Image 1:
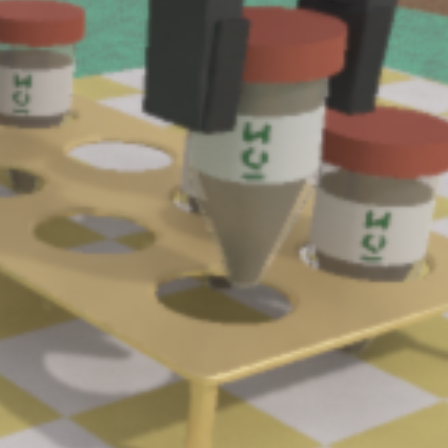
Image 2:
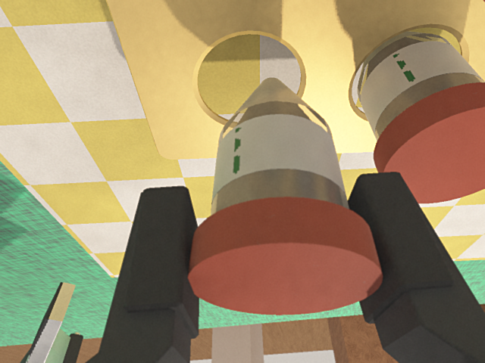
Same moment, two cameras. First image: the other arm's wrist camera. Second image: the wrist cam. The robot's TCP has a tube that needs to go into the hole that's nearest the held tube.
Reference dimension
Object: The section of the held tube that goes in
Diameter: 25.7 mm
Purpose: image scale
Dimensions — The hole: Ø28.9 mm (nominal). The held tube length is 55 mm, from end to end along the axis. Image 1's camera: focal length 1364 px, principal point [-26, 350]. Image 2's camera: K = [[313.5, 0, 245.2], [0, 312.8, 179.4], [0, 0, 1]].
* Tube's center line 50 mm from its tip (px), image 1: [262, 51]
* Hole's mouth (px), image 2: [249, 87]
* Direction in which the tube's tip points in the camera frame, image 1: [0.01, 0.89, 0.47]
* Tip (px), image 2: [271, 87]
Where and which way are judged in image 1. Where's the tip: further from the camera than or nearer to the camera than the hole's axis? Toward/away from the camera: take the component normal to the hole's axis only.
Further
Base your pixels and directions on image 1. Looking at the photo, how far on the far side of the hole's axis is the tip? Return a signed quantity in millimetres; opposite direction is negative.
5
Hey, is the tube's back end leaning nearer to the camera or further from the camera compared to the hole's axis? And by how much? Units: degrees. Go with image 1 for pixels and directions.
Nearer, 2 degrees
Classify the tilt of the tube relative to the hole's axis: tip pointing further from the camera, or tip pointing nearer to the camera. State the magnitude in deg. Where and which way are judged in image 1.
Further, 2 degrees
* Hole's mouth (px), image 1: [223, 293]
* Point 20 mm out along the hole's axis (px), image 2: [253, 136]
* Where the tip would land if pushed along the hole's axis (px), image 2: [270, 84]
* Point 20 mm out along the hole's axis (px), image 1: [234, 204]
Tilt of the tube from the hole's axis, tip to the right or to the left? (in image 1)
Right
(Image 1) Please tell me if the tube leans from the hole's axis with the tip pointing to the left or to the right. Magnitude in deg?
Right, 2 degrees
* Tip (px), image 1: [243, 281]
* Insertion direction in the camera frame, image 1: [-0.03, 0.90, 0.44]
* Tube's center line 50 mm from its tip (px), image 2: [280, 257]
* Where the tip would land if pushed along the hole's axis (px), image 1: [242, 287]
